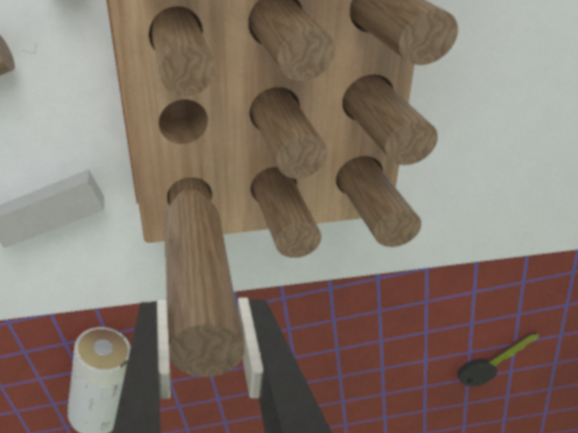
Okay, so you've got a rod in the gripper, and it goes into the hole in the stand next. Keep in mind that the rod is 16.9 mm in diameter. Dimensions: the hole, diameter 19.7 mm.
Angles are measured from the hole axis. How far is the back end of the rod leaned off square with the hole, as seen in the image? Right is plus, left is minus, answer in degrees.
-3°
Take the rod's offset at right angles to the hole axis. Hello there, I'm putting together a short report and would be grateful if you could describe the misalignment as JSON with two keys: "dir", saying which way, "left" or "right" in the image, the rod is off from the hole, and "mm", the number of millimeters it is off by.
{"dir": "left", "mm": 4.0}
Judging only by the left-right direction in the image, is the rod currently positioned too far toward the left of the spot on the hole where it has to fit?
Yes
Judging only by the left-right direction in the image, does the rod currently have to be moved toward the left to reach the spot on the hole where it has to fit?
No
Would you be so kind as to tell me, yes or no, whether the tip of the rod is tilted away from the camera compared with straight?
Yes
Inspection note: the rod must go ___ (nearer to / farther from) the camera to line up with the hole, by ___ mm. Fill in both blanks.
Nearer to, 1.4 mm
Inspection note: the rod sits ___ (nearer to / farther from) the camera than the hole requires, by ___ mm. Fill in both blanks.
Farther from, 1.4 mm
